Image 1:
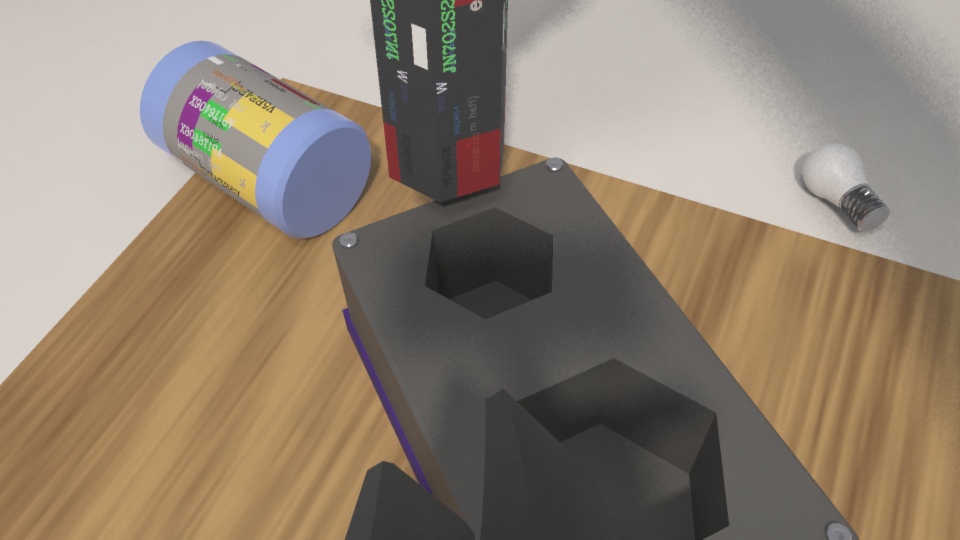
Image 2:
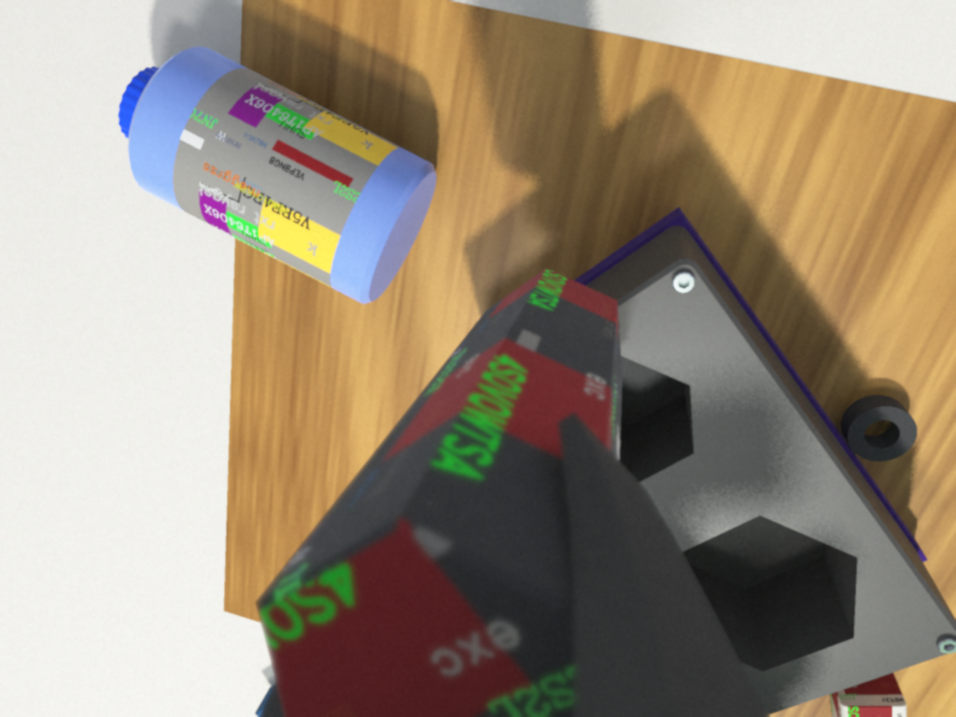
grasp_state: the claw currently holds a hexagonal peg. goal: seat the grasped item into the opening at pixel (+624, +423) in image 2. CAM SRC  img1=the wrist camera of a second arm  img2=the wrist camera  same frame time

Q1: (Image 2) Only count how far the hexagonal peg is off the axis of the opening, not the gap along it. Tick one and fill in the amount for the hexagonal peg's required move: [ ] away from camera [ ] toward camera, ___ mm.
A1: Away from camera, 27.9 mm
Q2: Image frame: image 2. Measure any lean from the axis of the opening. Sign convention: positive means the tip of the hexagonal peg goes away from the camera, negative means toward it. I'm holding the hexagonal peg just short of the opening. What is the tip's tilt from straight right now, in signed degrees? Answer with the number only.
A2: 4.8
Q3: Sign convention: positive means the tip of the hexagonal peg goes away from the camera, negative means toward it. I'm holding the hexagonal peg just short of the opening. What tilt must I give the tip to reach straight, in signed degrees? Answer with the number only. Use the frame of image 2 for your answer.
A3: -4.8
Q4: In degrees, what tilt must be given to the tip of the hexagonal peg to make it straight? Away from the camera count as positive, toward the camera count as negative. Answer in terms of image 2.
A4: -4.8°
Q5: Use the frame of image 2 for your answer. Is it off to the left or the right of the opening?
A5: left
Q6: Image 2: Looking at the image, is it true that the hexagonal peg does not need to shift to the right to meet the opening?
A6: No
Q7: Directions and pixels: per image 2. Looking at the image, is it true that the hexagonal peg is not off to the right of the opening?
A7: Yes
